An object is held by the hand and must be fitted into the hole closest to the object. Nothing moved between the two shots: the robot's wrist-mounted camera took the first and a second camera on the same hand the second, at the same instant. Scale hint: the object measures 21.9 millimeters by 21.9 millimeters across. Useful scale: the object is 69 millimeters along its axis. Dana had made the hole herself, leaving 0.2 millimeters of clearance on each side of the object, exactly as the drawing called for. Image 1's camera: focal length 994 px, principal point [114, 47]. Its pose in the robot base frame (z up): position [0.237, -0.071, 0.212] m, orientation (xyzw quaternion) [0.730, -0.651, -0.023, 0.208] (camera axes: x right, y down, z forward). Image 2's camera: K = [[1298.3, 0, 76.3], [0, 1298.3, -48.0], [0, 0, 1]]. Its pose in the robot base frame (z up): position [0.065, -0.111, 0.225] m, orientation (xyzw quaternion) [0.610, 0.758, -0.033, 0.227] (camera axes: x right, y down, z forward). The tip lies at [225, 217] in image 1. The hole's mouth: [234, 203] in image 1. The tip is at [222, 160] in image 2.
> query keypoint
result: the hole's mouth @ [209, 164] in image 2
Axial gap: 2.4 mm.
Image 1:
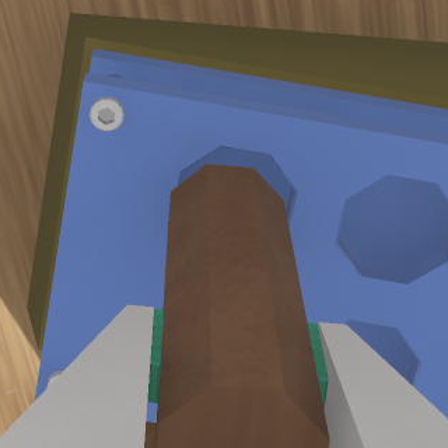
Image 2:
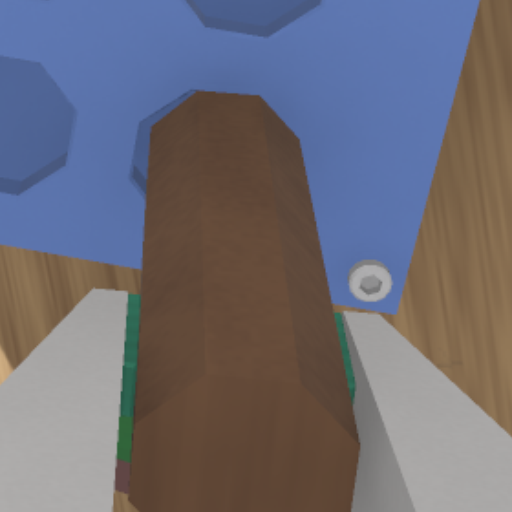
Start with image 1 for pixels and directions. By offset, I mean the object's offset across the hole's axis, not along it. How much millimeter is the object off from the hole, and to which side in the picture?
2.0 mm to the left
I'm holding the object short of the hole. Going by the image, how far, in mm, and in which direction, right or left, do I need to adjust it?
2.0 mm, right
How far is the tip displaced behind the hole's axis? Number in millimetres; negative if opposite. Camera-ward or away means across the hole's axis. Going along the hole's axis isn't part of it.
1.7
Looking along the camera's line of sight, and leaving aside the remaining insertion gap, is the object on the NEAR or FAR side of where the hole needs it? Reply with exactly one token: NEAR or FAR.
FAR
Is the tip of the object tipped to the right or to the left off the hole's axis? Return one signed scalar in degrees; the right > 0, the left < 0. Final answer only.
0
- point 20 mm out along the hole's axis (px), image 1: [238, 253]
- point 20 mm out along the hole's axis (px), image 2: [212, 230]
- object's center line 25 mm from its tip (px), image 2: [227, 246]
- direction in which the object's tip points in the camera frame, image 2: [0.08, -0.29, 0.95]
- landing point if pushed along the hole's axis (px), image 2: [221, 153]
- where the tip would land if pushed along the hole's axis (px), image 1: [224, 211]
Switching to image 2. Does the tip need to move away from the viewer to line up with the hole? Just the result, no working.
yes
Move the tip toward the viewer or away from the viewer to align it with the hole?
away
